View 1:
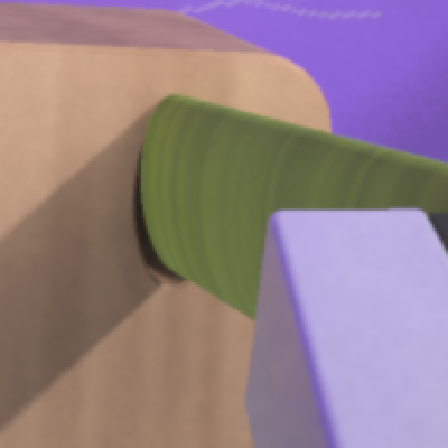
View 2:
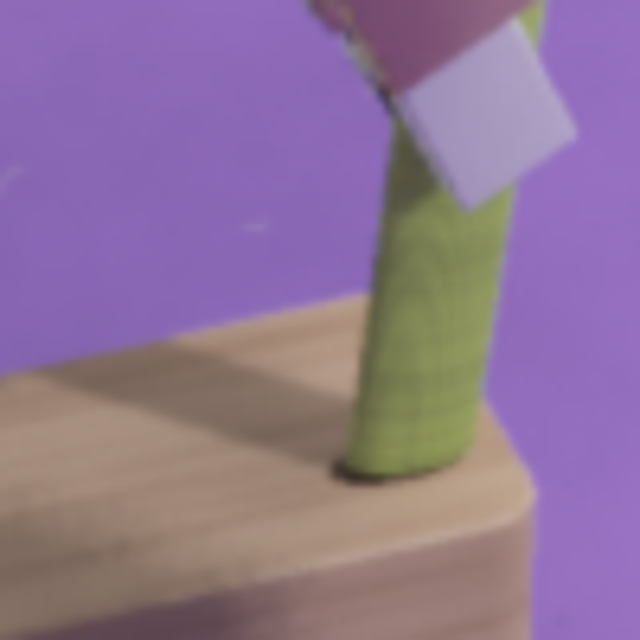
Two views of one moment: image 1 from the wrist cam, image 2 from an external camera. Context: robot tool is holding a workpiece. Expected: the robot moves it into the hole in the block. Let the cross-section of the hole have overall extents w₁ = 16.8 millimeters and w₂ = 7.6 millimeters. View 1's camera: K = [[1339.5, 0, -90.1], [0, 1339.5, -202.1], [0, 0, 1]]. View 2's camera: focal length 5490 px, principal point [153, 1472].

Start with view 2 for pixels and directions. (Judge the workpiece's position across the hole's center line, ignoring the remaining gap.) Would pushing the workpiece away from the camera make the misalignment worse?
Yes

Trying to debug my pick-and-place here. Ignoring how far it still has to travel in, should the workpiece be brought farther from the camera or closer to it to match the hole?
Closer

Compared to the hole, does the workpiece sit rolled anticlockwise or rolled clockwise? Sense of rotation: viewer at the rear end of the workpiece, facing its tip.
Anticlockwise

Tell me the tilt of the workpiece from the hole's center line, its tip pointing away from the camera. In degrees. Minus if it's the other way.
3

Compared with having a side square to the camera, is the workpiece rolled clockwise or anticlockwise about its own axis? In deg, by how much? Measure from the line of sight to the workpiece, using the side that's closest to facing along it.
Anticlockwise, 28°

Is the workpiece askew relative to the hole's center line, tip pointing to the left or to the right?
Left

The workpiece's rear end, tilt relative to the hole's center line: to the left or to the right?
Right
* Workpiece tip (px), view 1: [178, 182]
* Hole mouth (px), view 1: [175, 197]
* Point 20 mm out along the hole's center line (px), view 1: [244, 263]
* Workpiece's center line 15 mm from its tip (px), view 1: [242, 210]
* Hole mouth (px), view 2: [396, 460]
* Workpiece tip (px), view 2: [410, 450]
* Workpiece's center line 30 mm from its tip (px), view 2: [440, 247]
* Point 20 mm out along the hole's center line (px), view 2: [396, 321]
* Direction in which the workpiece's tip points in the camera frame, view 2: [-0.08, 0.63, 0.78]
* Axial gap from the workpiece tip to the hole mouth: 0.09 cm
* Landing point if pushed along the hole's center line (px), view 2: [410, 456]
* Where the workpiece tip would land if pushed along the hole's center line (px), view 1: [175, 179]

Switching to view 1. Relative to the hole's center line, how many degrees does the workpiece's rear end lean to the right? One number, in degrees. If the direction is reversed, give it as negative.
5

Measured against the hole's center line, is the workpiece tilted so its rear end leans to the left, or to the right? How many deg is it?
Right, 5°
